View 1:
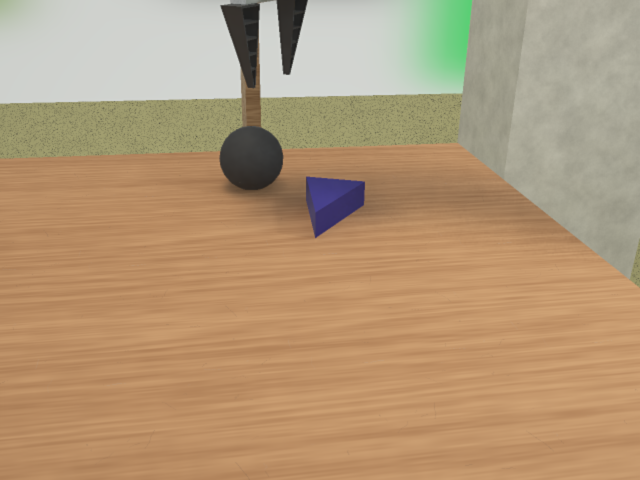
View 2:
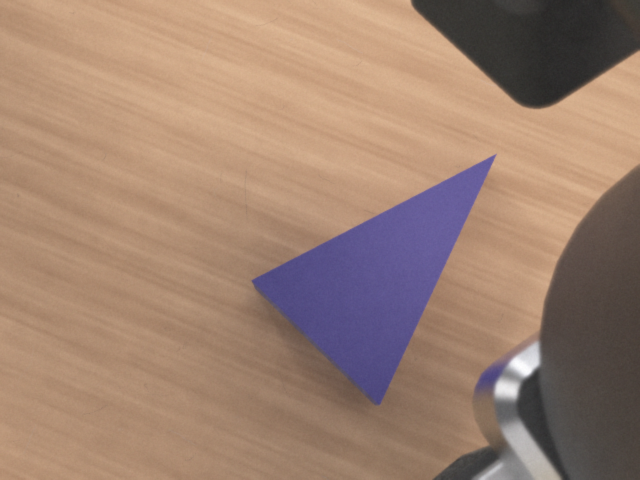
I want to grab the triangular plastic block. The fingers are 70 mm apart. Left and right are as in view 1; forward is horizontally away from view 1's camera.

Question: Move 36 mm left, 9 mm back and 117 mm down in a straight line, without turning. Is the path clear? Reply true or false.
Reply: false
